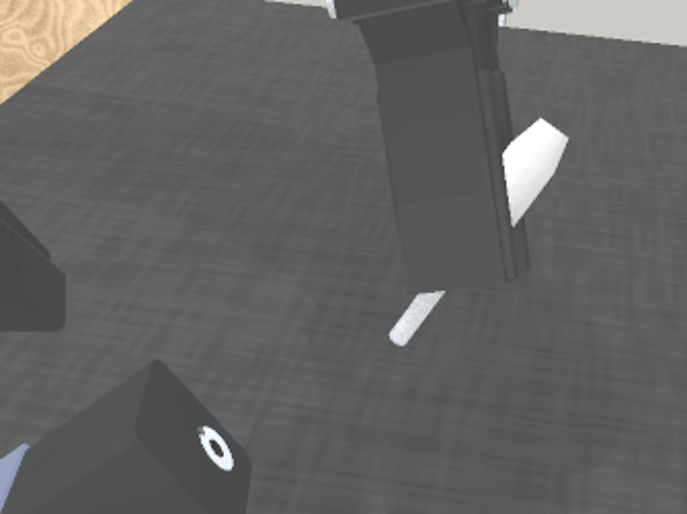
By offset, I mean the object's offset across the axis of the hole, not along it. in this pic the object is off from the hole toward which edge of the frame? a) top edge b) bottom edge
b
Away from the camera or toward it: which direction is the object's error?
Away from the camera.
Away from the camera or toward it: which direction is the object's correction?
Toward the camera.
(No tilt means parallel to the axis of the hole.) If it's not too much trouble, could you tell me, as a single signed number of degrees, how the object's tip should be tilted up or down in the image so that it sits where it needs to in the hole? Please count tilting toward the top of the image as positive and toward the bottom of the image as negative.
+19°
